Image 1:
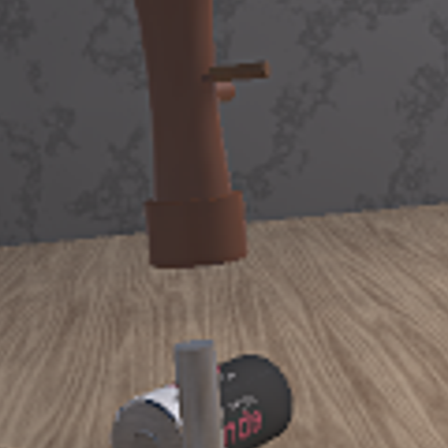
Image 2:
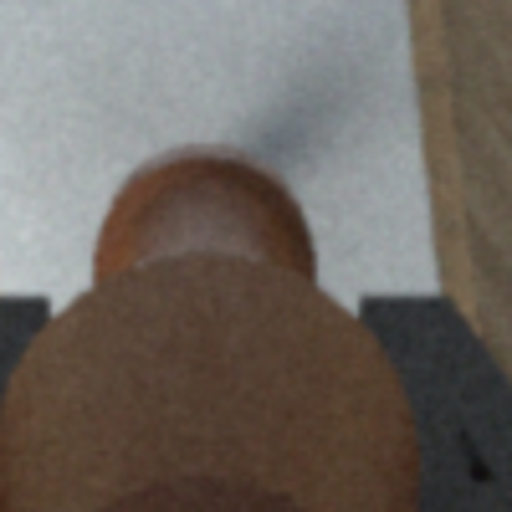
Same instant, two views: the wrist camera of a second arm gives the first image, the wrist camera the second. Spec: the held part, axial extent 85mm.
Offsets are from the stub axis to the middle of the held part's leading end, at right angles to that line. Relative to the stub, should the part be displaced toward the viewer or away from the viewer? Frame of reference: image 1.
Away from the viewer
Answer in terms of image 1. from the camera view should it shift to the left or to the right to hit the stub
to the left
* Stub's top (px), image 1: (193, 344)
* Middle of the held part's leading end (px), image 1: (199, 260)
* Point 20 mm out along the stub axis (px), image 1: (181, 218)
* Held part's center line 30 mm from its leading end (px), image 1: (180, 65)
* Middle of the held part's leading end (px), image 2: (204, 249)
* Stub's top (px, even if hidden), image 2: (246, 239)
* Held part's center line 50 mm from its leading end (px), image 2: (204, 407)
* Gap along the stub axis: 1.4 cm
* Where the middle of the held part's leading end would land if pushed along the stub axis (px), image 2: (206, 225)
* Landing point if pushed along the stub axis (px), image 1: (207, 346)
